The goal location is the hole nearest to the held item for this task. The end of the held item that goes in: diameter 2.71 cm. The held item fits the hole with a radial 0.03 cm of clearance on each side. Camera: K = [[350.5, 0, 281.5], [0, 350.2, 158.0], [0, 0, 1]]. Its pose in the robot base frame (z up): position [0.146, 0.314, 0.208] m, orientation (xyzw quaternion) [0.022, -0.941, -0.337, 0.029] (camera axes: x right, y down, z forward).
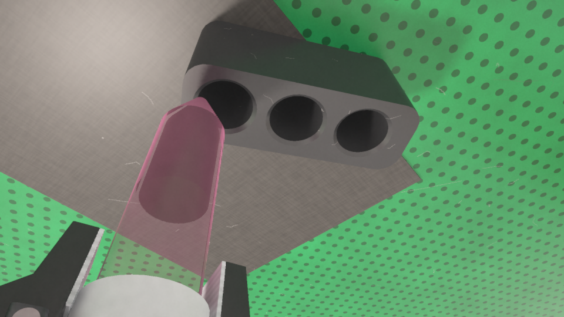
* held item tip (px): [200, 103]
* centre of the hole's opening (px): [224, 108]
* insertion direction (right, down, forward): [-0.04, -0.64, 0.77]
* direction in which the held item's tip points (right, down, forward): [-0.04, -0.64, 0.77]
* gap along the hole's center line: 2 mm
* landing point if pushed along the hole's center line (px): [201, 101]
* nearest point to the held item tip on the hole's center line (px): [224, 110]
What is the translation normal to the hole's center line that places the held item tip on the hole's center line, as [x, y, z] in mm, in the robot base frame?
[-11.2, 3.3, 0.0]
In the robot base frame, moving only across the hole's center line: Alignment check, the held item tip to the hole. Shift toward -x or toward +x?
-x
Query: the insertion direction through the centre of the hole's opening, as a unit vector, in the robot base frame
[0.00, 0.00, -1.00]
